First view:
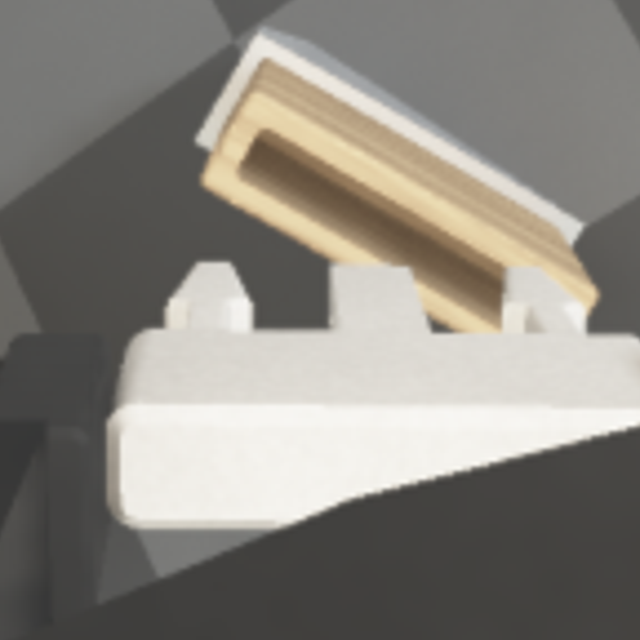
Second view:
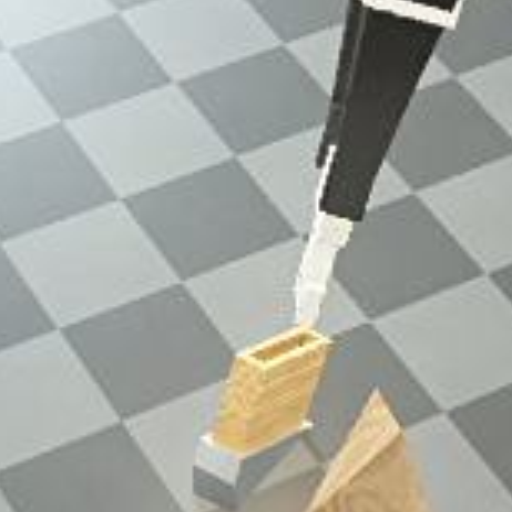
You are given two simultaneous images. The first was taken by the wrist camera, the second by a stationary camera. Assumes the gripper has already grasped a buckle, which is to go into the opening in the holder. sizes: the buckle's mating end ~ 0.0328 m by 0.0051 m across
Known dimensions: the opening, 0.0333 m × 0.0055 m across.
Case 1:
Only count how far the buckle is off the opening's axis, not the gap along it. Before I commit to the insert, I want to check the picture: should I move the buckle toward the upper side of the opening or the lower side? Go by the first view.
Move it toward the upper side in the picture.
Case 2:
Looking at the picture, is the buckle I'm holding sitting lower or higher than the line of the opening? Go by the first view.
lower
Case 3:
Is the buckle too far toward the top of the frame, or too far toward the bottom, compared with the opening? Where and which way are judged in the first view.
Too far toward the bottom
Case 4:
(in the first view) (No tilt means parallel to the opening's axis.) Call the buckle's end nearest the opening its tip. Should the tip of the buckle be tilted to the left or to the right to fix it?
The tip should be tilted to the right.
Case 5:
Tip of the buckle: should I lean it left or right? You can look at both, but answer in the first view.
Right.
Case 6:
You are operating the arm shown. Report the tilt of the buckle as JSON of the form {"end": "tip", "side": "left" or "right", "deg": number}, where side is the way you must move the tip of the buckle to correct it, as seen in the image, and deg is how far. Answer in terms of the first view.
{"end": "tip", "side": "right", "deg": 2.0}
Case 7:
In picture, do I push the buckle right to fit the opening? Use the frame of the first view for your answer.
Yes
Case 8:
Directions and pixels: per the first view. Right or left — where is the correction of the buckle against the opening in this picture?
Right
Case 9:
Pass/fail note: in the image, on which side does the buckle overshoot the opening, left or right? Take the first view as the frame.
Left
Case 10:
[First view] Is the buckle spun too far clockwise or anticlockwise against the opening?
anticlockwise
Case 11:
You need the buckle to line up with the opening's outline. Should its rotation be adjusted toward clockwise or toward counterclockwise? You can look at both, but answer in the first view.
It should be adjusted toward clockwise.
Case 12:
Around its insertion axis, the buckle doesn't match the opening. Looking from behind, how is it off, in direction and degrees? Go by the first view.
Counter-clockwise by 29.2°
